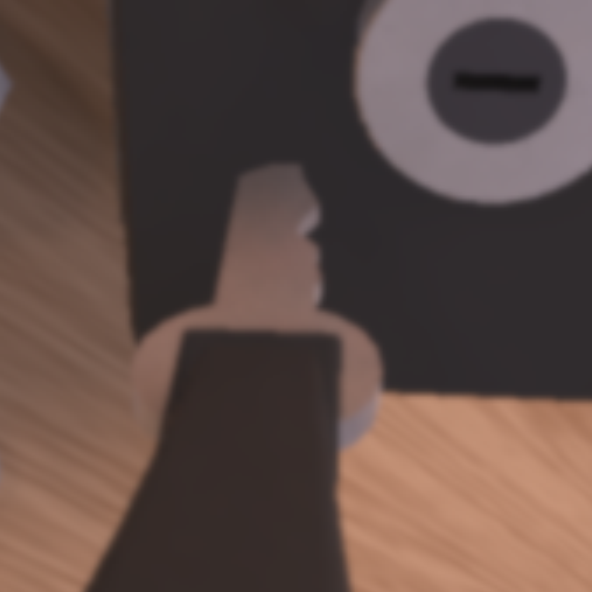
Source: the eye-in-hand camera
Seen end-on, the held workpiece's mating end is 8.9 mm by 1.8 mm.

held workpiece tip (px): [286, 172]
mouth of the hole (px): [496, 82]
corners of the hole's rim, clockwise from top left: [453, 71], [541, 75], [539, 93], [452, 89]
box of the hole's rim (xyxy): [452, 71, 541, 93]
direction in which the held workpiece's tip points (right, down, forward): [0.02, -0.53, 0.85]
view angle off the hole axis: 27°
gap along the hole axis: 12 mm
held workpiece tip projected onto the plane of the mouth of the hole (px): [293, 118]

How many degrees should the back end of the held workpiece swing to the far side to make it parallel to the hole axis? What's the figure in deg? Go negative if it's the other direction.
4

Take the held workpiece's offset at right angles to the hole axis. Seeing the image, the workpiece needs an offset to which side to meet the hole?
The right

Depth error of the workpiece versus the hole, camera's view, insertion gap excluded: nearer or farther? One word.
farther
